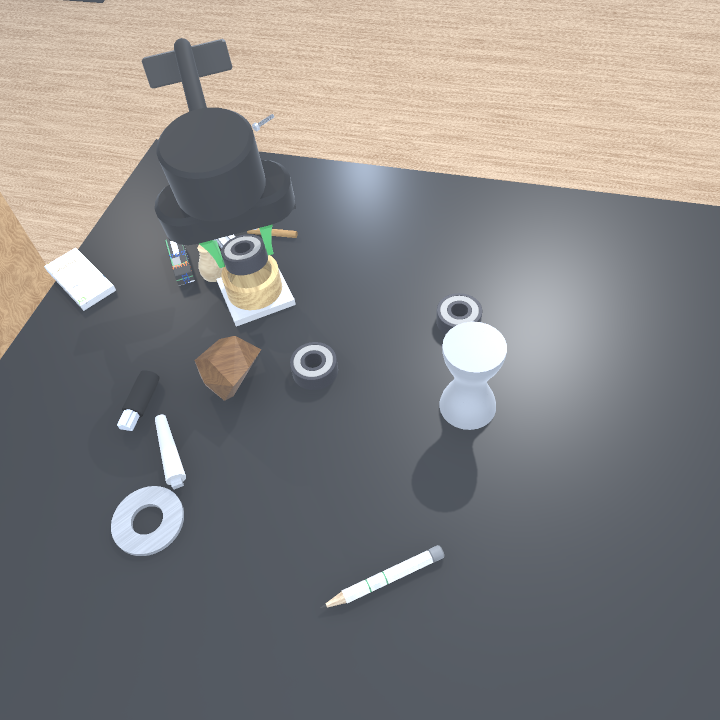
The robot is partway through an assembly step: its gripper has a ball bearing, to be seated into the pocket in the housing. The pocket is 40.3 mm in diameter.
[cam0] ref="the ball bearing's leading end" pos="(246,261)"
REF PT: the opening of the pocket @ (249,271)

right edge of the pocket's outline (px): (271,265)
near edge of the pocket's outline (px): (254,286)
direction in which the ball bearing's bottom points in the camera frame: [0.13, 0.67, 0.73]
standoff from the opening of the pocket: 4 mm
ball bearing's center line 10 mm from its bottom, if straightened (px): (244,253)
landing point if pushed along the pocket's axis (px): (247,263)

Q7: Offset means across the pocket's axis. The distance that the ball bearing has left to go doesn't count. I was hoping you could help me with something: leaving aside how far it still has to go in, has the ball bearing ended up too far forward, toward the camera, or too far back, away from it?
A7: back

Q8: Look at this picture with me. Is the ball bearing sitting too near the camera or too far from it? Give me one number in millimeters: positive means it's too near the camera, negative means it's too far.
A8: -10 mm

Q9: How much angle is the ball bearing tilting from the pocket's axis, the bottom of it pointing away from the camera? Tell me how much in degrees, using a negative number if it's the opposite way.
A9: -7
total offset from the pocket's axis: 10 mm
